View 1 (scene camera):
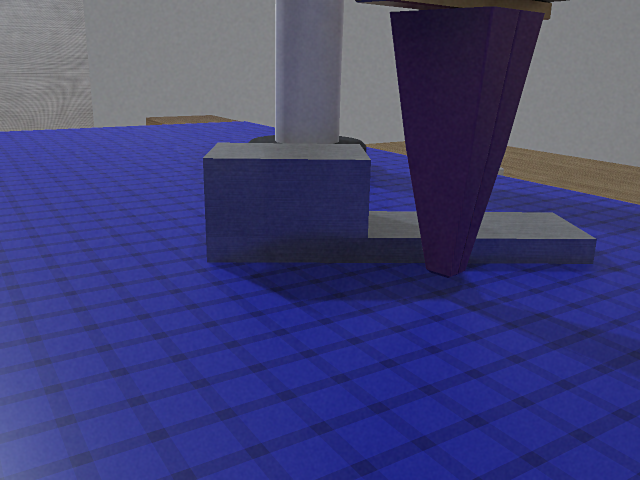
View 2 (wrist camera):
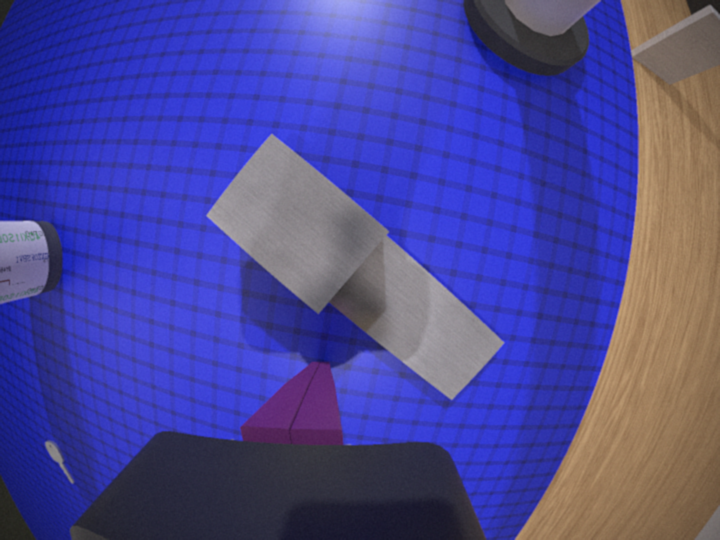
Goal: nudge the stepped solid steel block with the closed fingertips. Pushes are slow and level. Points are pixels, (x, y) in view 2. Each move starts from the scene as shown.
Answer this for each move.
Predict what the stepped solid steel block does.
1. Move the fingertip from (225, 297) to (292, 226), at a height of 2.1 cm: It slides, and turns clockwise by about 15° (seen from above).
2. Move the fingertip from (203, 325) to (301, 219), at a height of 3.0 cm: It slides, and turns clockwise by about 20° (seen from above).
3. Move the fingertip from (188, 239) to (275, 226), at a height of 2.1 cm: It slides, and turns clockwise by about 15° (seen from above).
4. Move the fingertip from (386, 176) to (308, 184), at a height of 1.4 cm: It slides, and turns counterclockwise by about 15° (seen from above).
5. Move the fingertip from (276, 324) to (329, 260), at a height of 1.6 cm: It slides along with almost no turn.
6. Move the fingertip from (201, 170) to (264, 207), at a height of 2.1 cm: It slides along with almost no turn.
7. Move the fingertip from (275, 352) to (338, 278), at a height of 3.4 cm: It slides, and turns counterclockwise by about 15° (seen from above).
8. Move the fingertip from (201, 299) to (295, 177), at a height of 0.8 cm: It slides, and turns clockwise by about 30° (seen from above).
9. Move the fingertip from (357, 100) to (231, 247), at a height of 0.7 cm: It slides, and turns counterclockwise by about 45° (seen from above).
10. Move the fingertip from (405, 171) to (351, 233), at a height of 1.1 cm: It slides along with almost no turn.
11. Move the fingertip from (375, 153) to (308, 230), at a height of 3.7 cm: It slides, and turns counterclockwise by about 15° (seen from above).
